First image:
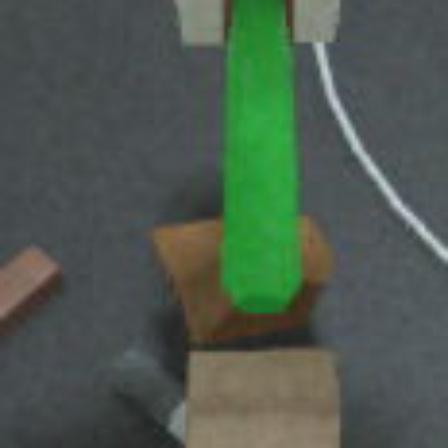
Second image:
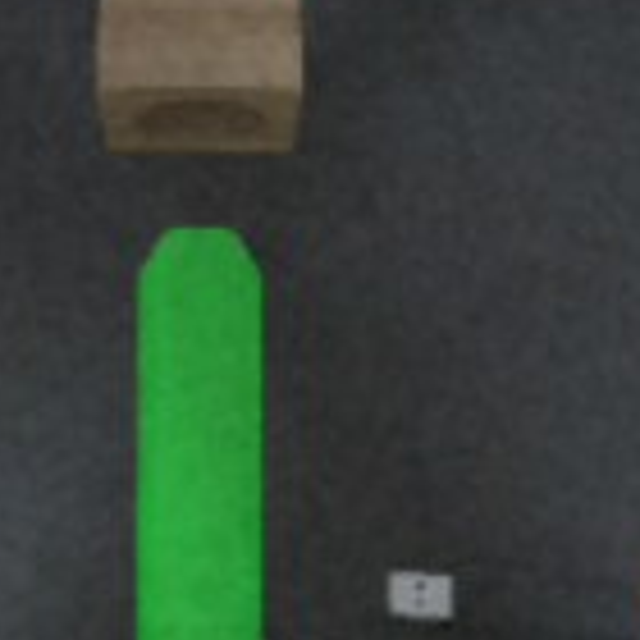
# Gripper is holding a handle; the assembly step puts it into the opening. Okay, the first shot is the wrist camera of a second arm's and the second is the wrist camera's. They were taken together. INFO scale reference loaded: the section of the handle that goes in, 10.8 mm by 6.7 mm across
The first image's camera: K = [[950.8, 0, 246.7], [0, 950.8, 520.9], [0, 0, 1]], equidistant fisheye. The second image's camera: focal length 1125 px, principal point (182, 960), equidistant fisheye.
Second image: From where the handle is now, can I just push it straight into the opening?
Yes. It's lined up and straight, so guide it straight in.
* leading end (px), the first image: (261, 304)
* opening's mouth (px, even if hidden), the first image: (262, 382)
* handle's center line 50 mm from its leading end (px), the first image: (259, 76)
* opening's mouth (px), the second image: (199, 120)
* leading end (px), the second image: (199, 236)
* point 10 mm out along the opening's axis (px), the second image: (199, 211)
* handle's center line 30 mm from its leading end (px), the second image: (199, 547)
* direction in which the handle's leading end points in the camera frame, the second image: [0.00, -0.97, -0.26]
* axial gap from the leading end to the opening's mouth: 13 mm
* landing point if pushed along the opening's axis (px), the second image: (199, 120)
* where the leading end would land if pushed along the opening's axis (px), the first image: (262, 382)
